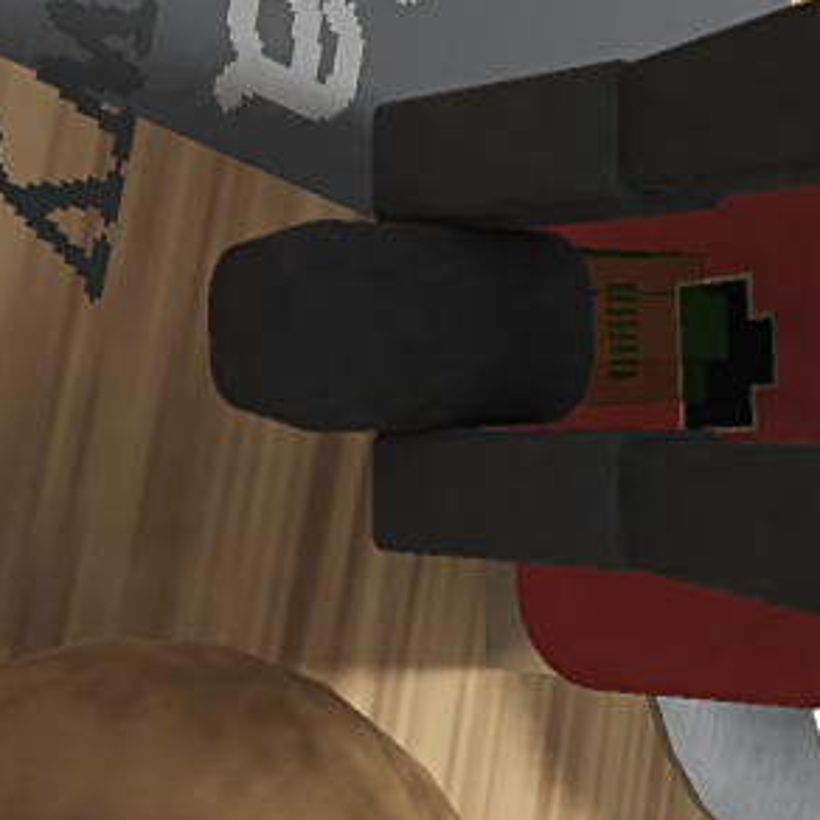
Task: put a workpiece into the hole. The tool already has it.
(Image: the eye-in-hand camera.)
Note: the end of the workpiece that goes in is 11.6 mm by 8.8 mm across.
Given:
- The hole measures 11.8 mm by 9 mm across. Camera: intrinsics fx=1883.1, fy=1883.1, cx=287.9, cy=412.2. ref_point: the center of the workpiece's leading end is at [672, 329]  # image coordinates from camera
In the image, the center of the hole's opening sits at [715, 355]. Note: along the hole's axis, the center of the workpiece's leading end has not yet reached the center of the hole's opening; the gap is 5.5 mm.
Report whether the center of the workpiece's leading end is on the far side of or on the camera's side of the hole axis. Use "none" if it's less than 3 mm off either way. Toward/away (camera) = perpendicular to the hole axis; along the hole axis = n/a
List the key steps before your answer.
Tip at [672, 329], hole at [715, 355]
Gap along the axis ≈ 5.5 mm
Pushed straight in, it lands at [716, 331]
Its miss has a component of 0.3 px towards the camera
Scale that way ≈ 9.99 px/mm
Offset = 0.3 / 9.99 = 0.0 mm
Final answer: none
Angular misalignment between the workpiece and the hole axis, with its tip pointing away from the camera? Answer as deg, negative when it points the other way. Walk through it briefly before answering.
If it were straight, the workpiece would be seen about 39° from end-on
It's seen about 40° from end-on
Its tail end leans 40 - 39 = 1° away from the camera, so its tip points towards the camera
Final answer: -1
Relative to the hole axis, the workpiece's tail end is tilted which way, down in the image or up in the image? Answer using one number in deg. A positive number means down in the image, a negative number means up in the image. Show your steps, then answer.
Tip at [672, 329]
30 mm back along its center line: [388, 327]
If it were straight, that would be at [394, 316]
The difference has a component of 10.4 px down in the image
At about 14.46 px/mm, that's 10.4 / 14.46 = 0.7 mm
Its tail end leans asin(0.7 / 30) = 1° that way, so its tip points up in the image
Final answer: 1
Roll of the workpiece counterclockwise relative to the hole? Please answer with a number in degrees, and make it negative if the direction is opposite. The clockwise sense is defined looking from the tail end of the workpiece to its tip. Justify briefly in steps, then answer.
Across its tip, its midline runs from [671, 255] to [674, 402]
Matched to the hole, that would run from [669, 256] to [676, 402]
So it's rolled about 3° clockwise
Final answer: -3
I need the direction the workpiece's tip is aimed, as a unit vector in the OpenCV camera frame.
[0.78, -0.02, 0.62]
